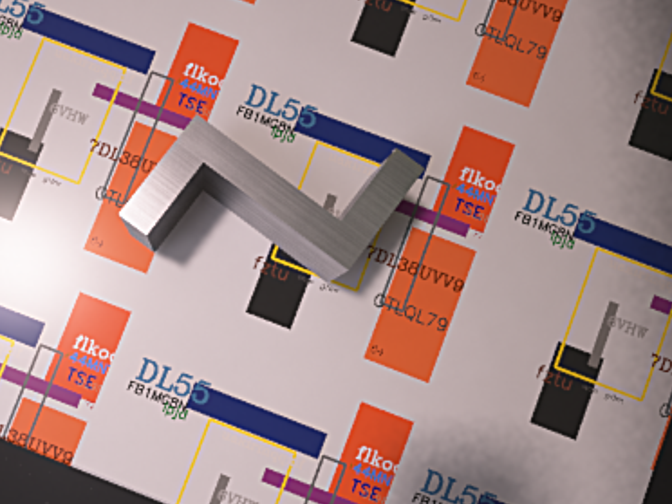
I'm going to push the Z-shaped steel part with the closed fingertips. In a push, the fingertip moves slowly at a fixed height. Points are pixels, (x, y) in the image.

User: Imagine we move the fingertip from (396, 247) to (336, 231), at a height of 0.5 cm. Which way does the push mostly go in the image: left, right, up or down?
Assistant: left

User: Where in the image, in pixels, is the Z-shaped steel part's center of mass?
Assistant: (266, 204)

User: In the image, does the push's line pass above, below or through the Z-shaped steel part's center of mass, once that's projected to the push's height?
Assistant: Through it

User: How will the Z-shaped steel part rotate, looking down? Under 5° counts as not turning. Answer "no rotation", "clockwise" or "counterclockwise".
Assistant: no rotation
